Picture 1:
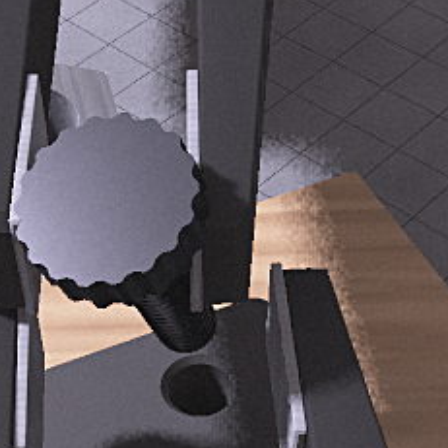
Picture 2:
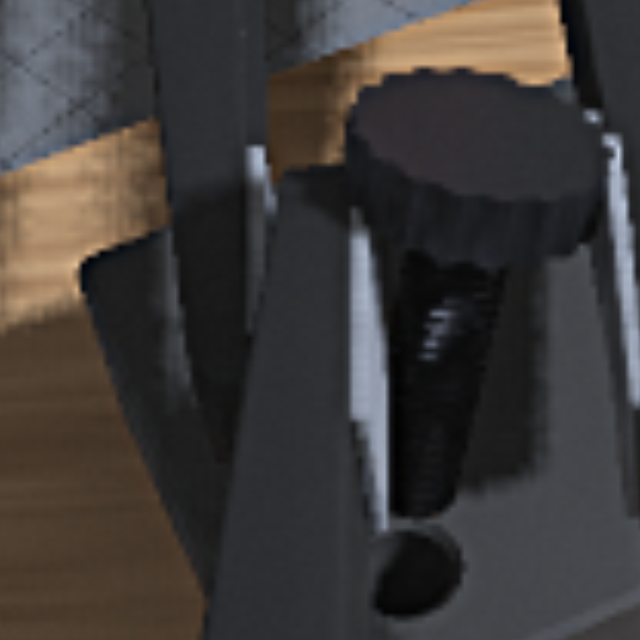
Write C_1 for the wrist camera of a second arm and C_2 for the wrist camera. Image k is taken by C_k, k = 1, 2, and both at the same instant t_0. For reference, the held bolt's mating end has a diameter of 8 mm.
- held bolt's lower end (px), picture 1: [187, 325]
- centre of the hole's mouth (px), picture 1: [200, 385]
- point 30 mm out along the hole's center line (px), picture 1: [197, 224]
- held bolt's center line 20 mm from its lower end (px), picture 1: [143, 256]
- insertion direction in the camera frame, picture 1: [0.05, 0.63, 0.77]
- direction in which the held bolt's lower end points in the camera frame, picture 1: [0.28, 0.35, 0.89]
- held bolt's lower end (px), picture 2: [408, 490]
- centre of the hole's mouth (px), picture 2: [401, 568]
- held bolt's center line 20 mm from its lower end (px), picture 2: [449, 289]
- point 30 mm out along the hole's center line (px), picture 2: [371, 366]
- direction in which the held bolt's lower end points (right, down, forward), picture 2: [-0.18, 0.83, 0.54]
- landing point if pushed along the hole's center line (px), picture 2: [418, 566]
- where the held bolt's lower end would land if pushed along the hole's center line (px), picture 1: [189, 386]

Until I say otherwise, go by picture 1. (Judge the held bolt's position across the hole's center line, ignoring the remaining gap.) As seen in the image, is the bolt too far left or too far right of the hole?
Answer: Too far left

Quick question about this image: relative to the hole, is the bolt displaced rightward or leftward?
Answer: It's displaced leftward.

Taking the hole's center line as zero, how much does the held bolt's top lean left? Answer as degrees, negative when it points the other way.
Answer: +13

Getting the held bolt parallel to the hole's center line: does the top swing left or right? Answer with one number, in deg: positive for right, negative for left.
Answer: +13

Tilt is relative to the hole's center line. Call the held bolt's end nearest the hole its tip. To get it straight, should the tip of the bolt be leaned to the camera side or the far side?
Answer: Lean it 17° to the camera side.
